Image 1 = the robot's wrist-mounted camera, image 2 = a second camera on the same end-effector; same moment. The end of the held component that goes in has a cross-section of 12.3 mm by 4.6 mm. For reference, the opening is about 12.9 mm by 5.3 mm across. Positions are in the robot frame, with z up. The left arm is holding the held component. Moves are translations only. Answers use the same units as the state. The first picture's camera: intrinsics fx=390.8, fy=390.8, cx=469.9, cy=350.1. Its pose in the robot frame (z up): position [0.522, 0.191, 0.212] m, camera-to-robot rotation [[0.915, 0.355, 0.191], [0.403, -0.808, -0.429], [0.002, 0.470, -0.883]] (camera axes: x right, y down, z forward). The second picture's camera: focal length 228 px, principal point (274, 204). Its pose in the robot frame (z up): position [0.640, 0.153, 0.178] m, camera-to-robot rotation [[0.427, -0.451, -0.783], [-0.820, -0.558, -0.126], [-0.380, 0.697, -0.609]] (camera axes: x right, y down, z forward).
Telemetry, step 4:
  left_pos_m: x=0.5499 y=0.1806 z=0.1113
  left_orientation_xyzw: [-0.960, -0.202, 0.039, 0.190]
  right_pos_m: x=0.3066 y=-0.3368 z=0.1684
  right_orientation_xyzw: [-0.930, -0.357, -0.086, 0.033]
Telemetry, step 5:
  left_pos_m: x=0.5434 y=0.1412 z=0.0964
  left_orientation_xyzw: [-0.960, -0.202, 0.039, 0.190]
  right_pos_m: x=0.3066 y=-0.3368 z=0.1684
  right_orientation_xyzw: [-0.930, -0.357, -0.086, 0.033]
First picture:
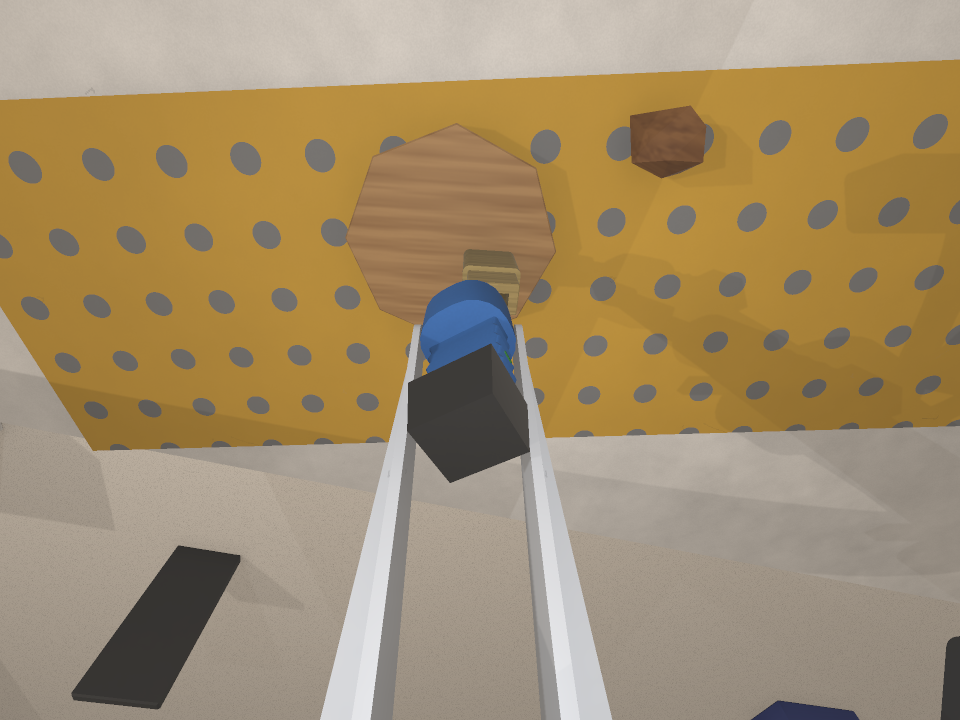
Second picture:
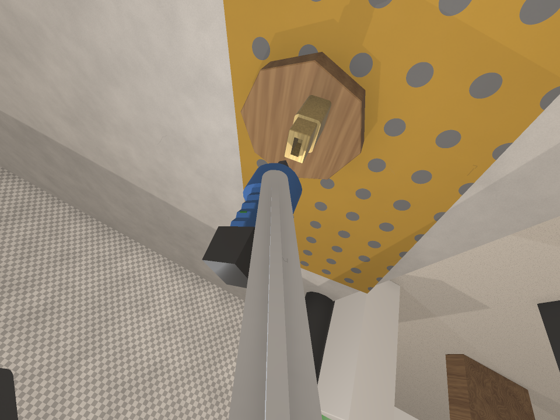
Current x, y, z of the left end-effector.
x=0.5434 y=0.1412 z=0.0964
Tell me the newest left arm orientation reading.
[-0.960, -0.202, 0.039, 0.190]
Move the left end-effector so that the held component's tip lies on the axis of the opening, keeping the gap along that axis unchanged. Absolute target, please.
x=0.5532 y=0.1434 z=0.0964
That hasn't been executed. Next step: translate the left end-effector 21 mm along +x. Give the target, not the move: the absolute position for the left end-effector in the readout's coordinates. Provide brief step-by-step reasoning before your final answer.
Now at x=0.5434 y=0.1412 z=0.0964
Move by x=0.0210 y=0.0000 z=0.0000
x: 0.5434 + 0.0210 = 0.5644
y: 0.1412 + 0.0000 = 0.1412
z: 0.0964 + 0.0000 = 0.0964
Answer: x=0.5644 y=0.1412 z=0.0964
